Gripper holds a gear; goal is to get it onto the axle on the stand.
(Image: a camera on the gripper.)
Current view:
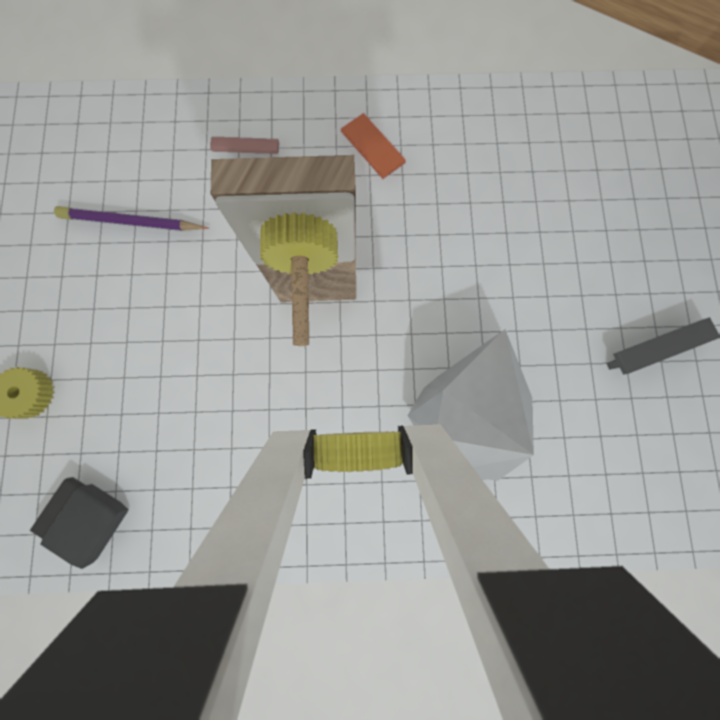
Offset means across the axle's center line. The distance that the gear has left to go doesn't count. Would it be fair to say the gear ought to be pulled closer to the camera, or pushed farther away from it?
pushed
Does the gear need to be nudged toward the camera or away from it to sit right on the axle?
Away from it
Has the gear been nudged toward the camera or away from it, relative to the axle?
Toward it
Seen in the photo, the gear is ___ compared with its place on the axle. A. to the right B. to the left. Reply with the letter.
A
